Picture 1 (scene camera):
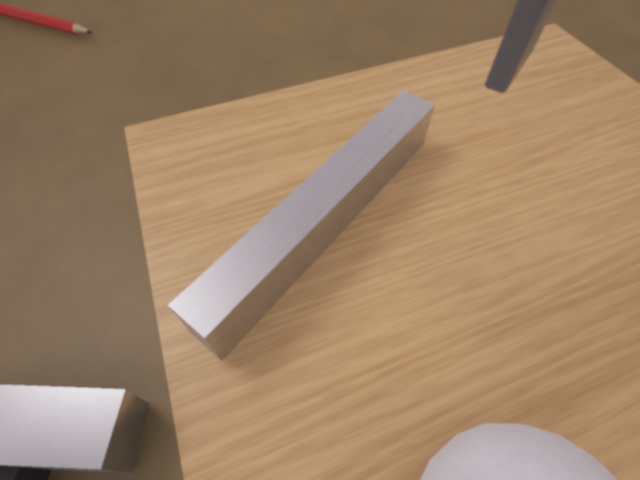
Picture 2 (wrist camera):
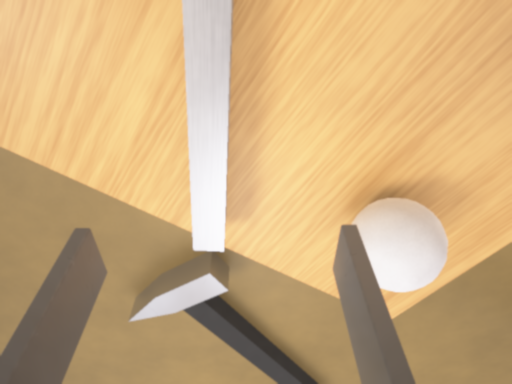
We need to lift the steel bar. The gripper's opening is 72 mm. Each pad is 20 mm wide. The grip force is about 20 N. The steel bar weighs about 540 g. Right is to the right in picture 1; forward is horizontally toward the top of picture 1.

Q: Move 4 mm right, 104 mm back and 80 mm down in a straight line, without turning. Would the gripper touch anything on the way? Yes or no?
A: Yes
